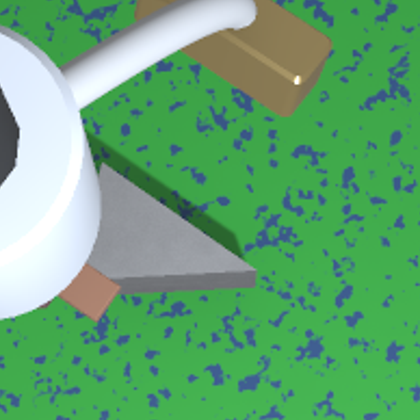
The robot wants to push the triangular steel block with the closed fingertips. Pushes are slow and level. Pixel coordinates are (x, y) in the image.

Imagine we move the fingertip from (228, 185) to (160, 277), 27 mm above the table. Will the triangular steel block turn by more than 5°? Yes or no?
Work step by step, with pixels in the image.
In the image, it goes mostly down.
The center of mass is at (143, 247).
The push's line passes right of the center of mass.
Pushing down, right of the center of mass, turns it clockwise.
Answer: Yes
